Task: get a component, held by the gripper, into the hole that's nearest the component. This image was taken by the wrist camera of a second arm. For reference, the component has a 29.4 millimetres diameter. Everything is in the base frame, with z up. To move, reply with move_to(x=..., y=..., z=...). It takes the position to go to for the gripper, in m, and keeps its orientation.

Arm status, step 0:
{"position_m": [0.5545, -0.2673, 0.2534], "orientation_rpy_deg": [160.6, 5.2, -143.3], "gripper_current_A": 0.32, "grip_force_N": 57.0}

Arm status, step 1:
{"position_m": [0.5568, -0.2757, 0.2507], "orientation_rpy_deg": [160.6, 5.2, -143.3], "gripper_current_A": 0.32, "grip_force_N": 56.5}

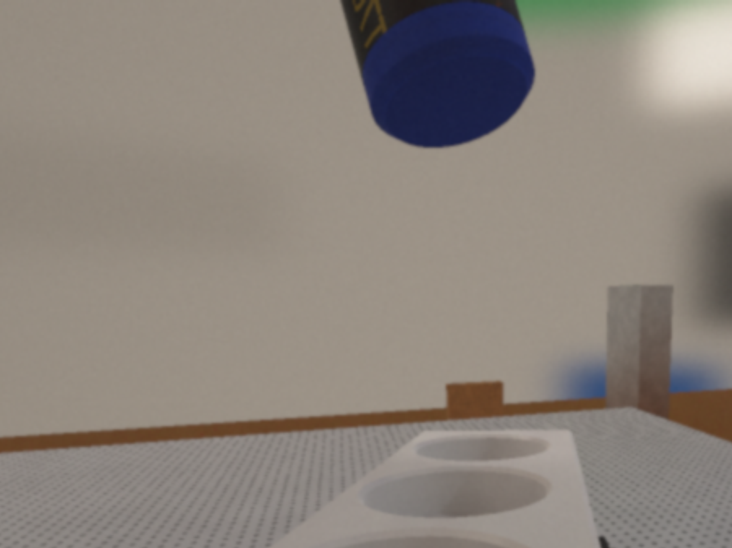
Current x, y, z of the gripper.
[0.5568, -0.2757, 0.2507]
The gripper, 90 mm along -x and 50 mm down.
move_to(x=0.4668, y=-0.2757, z=0.2007)
